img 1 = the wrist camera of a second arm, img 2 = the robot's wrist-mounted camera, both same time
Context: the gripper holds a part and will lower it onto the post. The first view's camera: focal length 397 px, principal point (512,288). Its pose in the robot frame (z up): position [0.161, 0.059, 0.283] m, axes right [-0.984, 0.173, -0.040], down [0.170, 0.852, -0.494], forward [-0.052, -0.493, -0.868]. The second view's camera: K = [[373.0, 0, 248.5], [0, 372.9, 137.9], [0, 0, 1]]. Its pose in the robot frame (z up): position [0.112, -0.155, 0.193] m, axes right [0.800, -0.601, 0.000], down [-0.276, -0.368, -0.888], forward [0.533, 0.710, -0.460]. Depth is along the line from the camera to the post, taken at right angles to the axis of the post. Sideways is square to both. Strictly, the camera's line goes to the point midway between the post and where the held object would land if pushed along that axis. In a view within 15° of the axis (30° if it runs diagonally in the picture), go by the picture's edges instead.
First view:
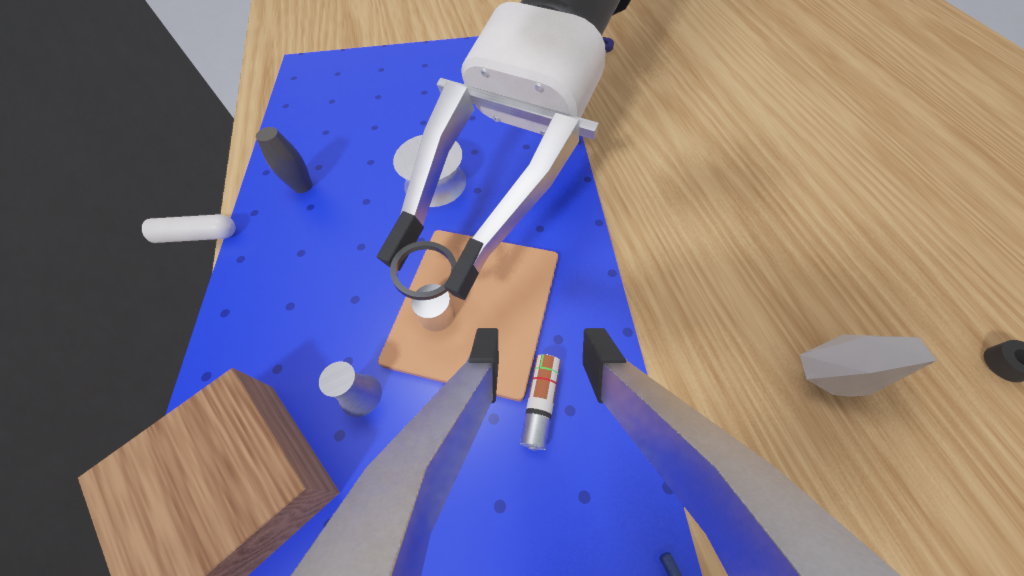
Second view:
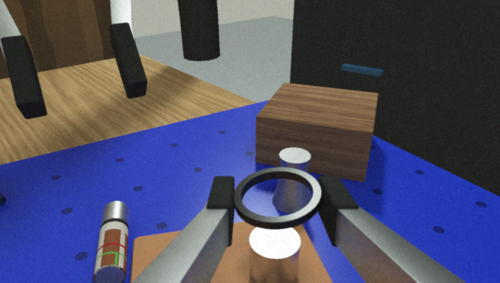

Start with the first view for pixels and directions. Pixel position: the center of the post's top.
(430,300)

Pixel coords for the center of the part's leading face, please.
(424,271)

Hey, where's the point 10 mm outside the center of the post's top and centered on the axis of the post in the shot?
(426,292)

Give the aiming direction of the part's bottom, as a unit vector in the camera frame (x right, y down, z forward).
[-0.08, 0.48, 0.88]

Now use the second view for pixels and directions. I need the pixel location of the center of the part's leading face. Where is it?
(277,199)

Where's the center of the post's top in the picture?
(274,239)

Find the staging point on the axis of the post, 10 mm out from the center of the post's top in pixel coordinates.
(275,222)

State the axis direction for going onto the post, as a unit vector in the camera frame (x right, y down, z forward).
[0.00, 0.89, 0.46]

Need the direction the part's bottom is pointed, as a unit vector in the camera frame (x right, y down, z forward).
[0.12, 0.86, 0.49]

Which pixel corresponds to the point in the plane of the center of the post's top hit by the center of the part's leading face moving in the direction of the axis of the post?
(275,246)

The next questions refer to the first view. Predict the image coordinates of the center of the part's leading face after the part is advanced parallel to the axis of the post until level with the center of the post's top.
(434,294)

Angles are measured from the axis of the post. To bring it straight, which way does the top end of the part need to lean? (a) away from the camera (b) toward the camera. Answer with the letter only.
a

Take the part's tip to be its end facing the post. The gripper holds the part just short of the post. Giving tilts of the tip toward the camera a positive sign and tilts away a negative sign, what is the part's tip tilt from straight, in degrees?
-4°

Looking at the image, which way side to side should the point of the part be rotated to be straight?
Right

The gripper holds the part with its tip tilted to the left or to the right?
The tip is tilted to the left.

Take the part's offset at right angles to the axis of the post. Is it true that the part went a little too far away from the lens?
Yes

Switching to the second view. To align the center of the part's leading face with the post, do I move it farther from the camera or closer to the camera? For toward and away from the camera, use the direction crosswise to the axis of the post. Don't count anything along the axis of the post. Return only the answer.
Farther

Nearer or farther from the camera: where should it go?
farther
